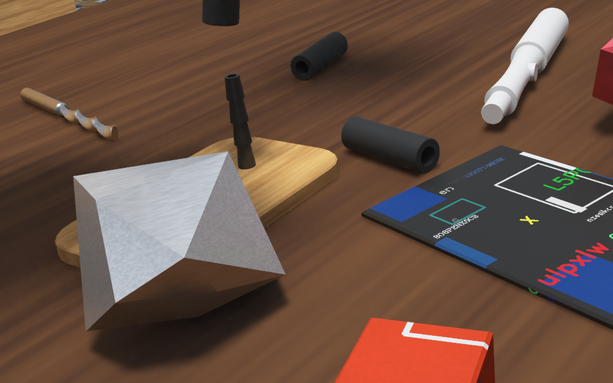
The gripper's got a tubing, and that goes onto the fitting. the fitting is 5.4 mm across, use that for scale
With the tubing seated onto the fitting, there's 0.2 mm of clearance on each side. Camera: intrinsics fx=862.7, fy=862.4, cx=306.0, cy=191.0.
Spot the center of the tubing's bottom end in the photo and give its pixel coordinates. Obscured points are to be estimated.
(220, 22)
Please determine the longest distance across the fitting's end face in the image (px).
15
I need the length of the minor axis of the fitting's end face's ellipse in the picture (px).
4
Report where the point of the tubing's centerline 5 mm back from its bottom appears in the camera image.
(221, 5)
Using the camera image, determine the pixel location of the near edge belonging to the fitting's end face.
(232, 78)
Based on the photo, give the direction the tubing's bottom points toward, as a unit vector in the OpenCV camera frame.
[-0.06, 0.93, 0.36]
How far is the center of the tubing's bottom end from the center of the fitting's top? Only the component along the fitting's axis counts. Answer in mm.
14.2 mm
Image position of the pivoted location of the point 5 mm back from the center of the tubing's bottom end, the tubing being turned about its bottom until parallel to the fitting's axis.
(217, 5)
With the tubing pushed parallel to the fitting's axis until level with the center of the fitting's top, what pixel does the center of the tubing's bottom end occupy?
(228, 70)
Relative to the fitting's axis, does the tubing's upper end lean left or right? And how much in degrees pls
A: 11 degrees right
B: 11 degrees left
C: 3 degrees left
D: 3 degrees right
A
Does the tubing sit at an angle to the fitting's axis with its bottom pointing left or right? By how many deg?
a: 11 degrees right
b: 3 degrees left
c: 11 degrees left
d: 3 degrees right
c
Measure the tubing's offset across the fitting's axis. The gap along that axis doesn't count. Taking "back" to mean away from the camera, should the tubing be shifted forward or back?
forward
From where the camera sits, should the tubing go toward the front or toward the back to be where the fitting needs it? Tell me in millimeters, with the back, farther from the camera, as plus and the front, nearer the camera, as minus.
-5.3 mm
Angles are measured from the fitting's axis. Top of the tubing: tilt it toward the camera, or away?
Toward
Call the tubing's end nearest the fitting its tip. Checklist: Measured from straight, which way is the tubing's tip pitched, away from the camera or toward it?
The tip is pitched 3° toward the camera.
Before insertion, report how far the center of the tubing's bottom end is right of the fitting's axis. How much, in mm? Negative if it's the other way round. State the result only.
-0.6
